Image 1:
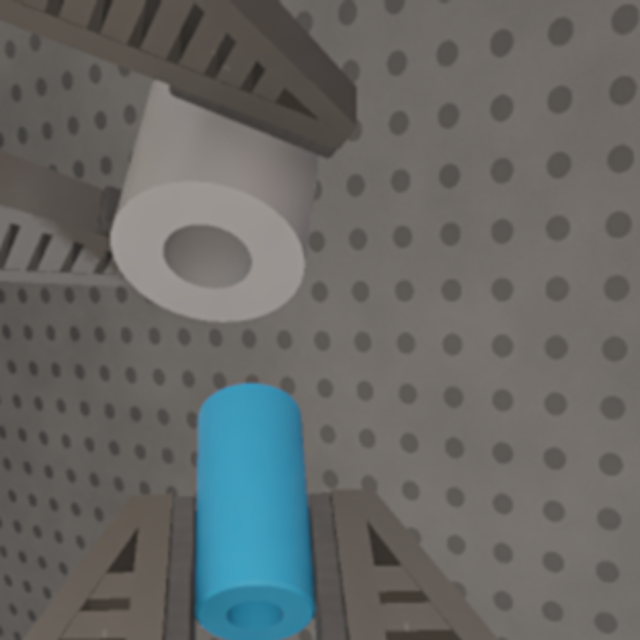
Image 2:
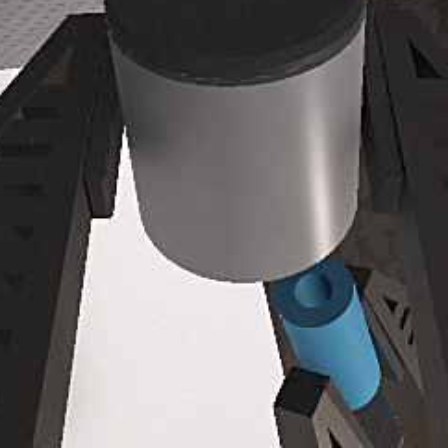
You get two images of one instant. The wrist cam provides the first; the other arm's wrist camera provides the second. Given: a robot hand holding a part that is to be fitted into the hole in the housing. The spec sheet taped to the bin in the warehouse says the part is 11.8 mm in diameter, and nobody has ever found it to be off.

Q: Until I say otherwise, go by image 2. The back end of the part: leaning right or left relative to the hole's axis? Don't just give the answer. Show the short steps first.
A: Tip at [313, 290]
20 mm back along its center line: [338, 359]
If it were straight, that would be at [313, 369]
The difference has a component of 25.7 px right
At about 6.33 px/mm, that's 25.7 / 6.33 = 4.1 mm
Its back end leans asin(4.1 / 20) = 12° that way, so its tip points left
So: right
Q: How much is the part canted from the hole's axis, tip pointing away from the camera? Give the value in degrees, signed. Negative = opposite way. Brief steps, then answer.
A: Tip at [313, 290]
20 mm back along its center line: [338, 359]
If it were straight, that would be at [313, 369]
The difference has a component of 8.1 px away from the camera
At about 5.85 px/mm, that's 8.1 / 5.85 = 1.4 mm
Its back end leans asin(1.4 / 20) = 4° that way, so its tip points toward the camera
So: -4
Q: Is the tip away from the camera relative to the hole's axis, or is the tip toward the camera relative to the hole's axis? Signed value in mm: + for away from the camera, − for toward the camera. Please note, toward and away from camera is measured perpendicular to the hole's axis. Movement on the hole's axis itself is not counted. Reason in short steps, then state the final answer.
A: Image 2: tip at [313, 290], hole at [247, 191]
Image 1: tip at [249, 419], hole at [207, 257]
Let g be the gap along the axis, d the offset away from image 2's camera, and s the offset to the right in image 2
s ≈ 8.2 mm
In image 2 it looks 14.4 mm out along the axis: 0.68 g - 0.73 d + 0.04 s = 14.4
In image 1 it looks 16.4 mm out along the axis: 0.74 g + 0.17 d - 0.65 s = 16.4
Solving: g = 27.8 mm, d = 6.7 mm
So: +6.7
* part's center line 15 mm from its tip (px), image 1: [252, 527]
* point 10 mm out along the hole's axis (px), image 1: [195, 316]
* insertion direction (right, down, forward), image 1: [0.13, -0.87, 0.48]
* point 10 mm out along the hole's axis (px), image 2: [251, 246]
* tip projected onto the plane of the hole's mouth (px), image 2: [313, 150]
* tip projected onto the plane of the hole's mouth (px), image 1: [278, 239]
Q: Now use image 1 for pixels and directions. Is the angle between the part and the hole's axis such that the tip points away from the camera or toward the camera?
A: away
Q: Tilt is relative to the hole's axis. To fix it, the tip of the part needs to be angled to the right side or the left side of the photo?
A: It needs to be angled to the right side.
